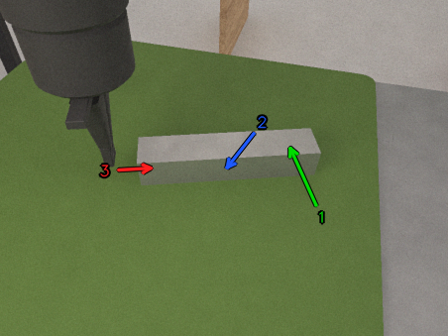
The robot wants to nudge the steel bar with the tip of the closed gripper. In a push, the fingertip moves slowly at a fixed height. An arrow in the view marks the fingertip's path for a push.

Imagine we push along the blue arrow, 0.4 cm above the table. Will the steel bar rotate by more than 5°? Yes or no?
Yes
